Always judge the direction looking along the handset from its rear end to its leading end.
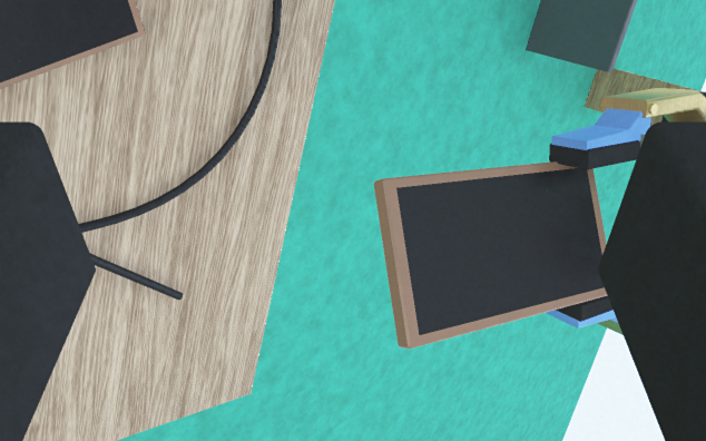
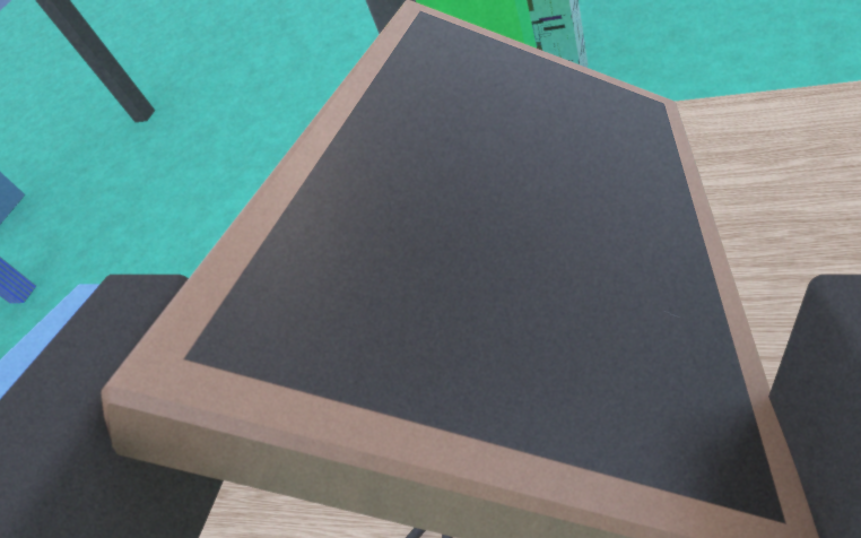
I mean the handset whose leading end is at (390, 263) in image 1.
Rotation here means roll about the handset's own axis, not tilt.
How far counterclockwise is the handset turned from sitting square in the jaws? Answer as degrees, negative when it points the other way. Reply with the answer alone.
-18.7
